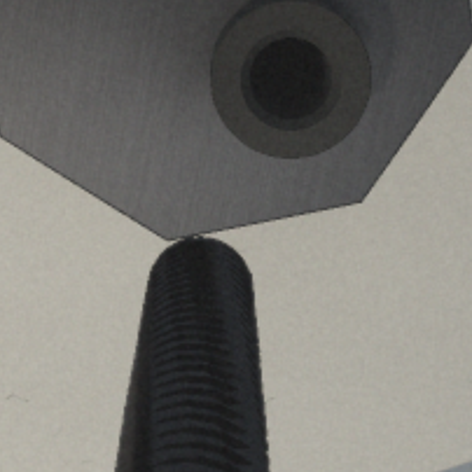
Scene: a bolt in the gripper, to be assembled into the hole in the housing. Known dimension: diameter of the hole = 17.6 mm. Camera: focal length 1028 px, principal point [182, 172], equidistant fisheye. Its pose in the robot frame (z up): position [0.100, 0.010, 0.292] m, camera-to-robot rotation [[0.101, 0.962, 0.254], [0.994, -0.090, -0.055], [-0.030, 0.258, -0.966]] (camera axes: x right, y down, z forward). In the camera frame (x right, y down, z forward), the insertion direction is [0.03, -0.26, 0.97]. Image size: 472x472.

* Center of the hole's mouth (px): [291, 80]
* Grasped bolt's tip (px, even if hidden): [200, 284]
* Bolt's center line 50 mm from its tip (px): [193, 455]
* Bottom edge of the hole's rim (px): [290, 121]
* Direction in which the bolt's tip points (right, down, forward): [0.03, -0.26, 0.97]
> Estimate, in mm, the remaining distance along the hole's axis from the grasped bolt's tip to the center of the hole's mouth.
Unclear from nearly end-on: probably 51 to 73 mm. A side view would settle it.
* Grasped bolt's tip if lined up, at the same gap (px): [326, 160]
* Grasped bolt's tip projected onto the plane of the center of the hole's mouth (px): [204, 168]
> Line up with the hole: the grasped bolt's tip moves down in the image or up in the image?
Up
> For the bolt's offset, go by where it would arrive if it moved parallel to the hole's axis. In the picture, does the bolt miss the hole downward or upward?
It misses downward in the picture.
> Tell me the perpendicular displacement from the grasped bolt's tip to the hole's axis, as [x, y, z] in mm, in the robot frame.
[-17.2, 20.0, 0.0]
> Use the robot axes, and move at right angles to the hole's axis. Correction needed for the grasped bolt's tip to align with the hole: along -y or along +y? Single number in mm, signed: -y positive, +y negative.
-20
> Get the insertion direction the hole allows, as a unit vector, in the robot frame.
[0.00, 0.00, -1.00]
